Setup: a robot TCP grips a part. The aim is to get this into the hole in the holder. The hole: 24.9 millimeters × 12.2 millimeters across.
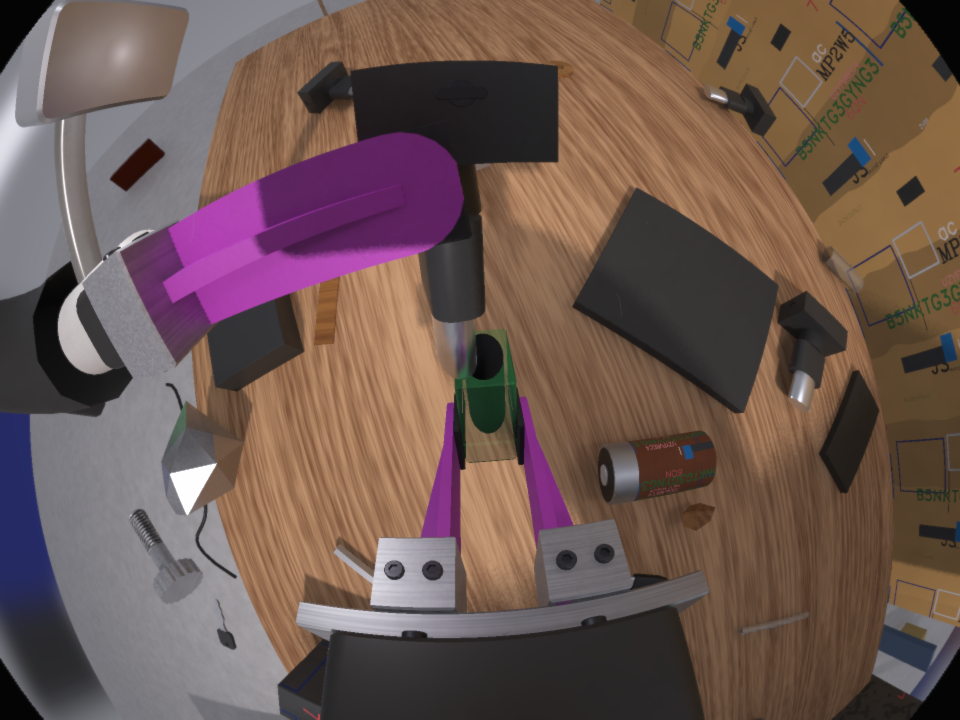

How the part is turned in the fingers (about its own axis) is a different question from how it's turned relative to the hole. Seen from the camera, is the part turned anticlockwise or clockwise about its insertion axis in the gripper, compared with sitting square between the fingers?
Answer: Anticlockwise
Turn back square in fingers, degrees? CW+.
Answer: +13°
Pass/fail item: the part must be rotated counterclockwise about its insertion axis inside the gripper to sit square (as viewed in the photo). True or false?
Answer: False
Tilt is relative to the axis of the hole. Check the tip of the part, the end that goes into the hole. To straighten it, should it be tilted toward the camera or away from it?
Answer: Toward the camera
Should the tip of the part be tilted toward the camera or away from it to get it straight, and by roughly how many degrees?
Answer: Toward the camera, 2°
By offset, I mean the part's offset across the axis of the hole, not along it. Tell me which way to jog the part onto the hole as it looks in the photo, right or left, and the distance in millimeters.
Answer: Right, 8.0 millimeters
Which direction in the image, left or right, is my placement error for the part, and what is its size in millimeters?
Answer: Left, 8.0 mm
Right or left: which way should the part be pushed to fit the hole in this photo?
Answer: It should be pushed to the right.
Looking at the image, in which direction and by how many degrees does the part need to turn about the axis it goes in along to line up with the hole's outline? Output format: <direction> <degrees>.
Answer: clockwise 13
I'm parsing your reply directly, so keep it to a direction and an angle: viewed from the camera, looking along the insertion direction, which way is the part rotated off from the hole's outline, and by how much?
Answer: counterclockwise 13°
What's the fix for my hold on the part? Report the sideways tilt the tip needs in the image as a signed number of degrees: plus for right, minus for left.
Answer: 2°
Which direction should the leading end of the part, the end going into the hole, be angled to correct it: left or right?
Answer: right
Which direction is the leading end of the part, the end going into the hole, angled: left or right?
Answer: left
